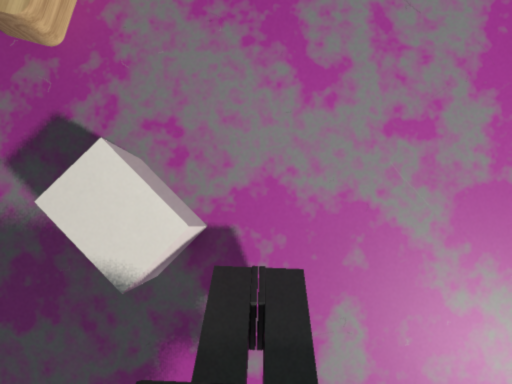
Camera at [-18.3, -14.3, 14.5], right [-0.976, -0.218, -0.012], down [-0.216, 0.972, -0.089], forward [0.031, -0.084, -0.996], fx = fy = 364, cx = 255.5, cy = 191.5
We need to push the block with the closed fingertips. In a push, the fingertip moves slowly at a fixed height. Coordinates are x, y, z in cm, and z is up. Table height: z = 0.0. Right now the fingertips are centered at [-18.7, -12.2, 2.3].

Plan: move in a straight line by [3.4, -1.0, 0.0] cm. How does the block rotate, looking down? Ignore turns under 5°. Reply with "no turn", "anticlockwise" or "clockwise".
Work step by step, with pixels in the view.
The push goes from [258, 288] to [165, 235].
In the view, it goes mostly left.
The center of mass is at [132, 215].
The push's line passes through the center of mass.
Pushing left, through the center of mass, slides it with almost no turn.
Answer: no turn

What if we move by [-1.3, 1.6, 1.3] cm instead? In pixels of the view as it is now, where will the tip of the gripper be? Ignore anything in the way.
[289, 362]
